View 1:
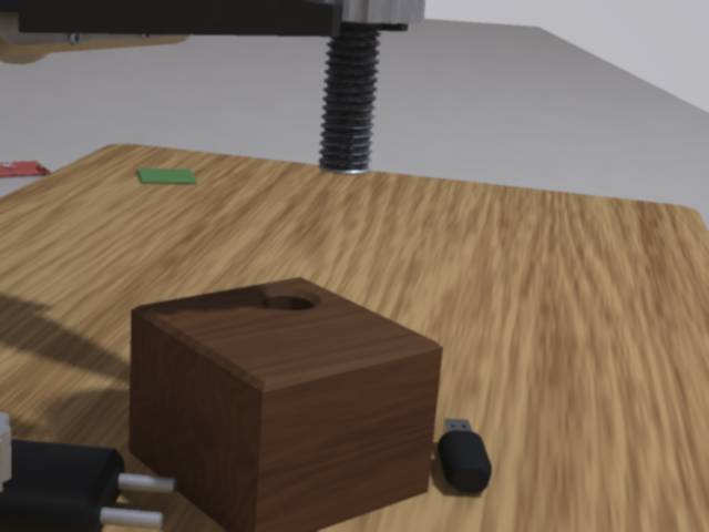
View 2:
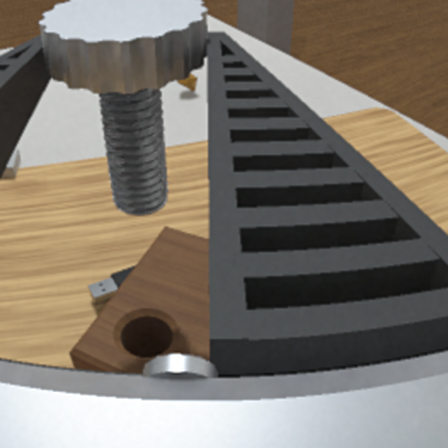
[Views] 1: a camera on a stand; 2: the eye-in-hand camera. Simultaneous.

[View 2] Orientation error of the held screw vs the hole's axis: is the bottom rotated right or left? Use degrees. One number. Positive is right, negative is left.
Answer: 1
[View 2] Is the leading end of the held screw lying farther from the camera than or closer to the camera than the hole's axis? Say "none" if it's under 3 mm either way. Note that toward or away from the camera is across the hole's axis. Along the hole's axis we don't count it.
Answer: farther
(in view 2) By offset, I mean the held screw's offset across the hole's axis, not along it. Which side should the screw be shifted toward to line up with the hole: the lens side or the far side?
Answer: the lens side
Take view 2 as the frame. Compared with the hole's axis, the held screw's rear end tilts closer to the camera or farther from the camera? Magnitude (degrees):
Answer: closer, 1°
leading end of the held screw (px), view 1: (344, 169)
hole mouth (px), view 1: (288, 298)
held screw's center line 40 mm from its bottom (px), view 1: (354, 30)
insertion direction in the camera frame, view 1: [-0.07, 0.95, 0.30]
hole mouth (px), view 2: (146, 333)
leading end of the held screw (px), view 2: (141, 199)
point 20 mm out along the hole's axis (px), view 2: (141, 295)
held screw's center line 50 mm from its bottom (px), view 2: (124, 31)
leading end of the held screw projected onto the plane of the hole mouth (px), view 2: (149, 295)
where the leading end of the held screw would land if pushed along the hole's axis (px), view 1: (333, 310)
